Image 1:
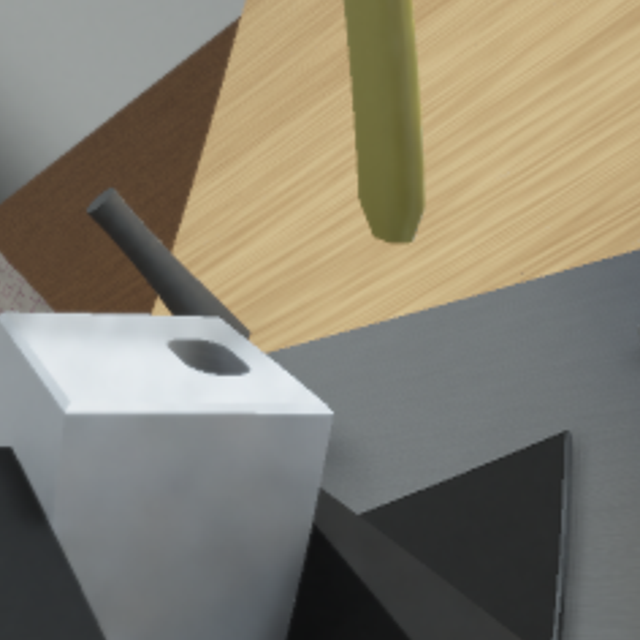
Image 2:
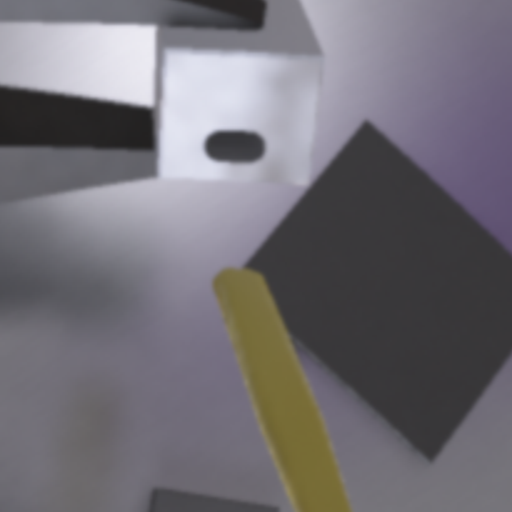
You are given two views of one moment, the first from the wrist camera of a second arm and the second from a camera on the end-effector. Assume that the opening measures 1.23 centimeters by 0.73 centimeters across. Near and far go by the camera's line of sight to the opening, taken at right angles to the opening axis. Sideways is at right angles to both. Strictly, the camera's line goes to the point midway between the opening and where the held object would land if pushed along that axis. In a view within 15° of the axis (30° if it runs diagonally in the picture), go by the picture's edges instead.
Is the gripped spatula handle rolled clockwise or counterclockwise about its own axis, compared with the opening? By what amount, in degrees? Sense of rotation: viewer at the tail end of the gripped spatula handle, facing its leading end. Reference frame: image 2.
clockwise, 1°

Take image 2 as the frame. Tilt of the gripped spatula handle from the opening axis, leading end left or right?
left

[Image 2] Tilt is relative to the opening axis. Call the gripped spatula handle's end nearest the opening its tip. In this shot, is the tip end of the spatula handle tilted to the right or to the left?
It's tilted to the left.

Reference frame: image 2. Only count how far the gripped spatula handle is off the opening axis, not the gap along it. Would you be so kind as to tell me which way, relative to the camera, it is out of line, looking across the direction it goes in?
Away from the camera

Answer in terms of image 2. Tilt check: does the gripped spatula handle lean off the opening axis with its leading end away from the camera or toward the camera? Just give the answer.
away

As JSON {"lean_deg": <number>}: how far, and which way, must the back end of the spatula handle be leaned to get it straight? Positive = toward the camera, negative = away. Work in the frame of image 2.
{"lean_deg": -8}

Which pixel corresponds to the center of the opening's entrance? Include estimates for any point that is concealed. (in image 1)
(207, 356)

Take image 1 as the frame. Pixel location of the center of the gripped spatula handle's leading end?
(393, 238)

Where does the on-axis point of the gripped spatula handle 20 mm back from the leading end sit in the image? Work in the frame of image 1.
(382, 51)

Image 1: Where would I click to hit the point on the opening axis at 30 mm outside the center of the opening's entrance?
(237, 68)

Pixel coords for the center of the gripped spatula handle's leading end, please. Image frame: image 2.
(234, 275)

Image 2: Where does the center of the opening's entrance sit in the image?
(234, 146)

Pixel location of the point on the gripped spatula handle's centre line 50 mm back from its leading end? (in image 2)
(287, 409)

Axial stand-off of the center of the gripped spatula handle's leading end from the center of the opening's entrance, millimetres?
13.6 mm

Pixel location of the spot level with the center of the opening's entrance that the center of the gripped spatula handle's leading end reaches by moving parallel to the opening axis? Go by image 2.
(229, 238)

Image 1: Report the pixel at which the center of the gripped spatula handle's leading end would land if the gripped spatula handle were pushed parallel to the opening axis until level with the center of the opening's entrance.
(374, 358)

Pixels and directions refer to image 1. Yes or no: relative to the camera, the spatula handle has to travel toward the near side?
Yes

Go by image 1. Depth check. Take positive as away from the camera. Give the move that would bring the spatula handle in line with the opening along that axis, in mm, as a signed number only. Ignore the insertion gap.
-10.4
